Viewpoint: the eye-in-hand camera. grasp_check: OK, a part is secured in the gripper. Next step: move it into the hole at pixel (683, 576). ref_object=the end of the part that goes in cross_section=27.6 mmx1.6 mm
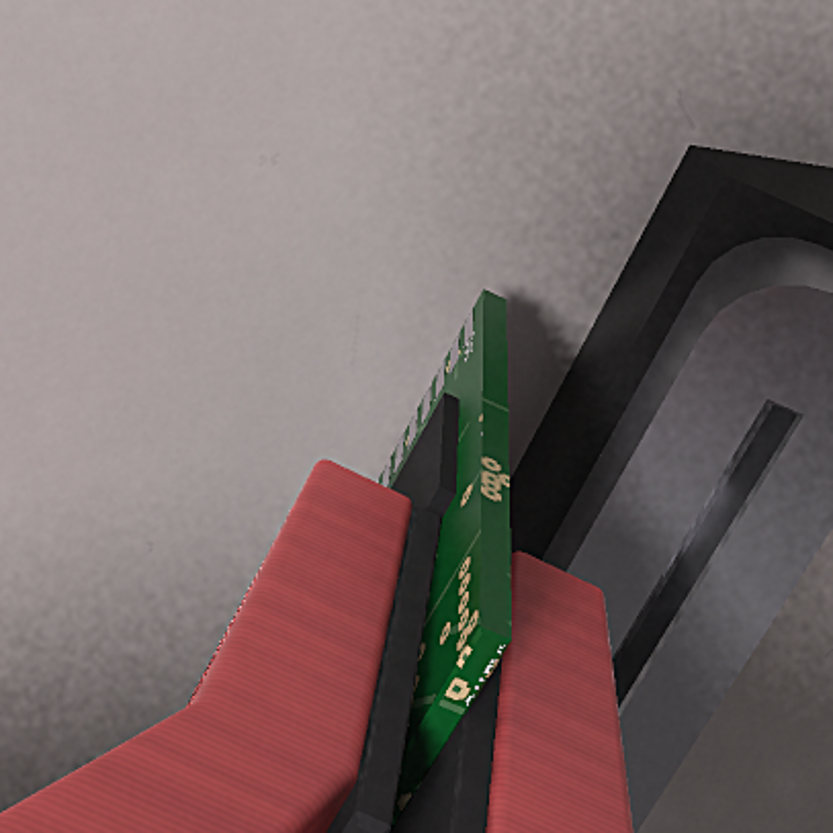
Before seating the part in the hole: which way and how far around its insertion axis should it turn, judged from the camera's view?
counterclockwise 2°
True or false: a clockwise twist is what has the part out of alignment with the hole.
True
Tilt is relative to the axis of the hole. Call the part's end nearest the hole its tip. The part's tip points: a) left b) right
a
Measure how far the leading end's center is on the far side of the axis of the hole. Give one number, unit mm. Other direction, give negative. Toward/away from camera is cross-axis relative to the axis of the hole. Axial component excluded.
-7.9
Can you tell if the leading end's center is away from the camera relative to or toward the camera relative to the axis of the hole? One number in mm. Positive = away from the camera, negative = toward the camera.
-7.9
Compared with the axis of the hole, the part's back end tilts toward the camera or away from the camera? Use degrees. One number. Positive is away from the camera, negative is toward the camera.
1
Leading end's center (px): (400, 462)
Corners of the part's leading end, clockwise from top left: (483, 287), (506, 297), (325, 621), (304, 612)
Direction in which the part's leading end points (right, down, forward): [0.04, -0.45, 0.89]
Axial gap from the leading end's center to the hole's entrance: 1.3 mm
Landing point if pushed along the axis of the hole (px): (402, 453)
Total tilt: 4°
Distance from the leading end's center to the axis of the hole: 20.9 mm
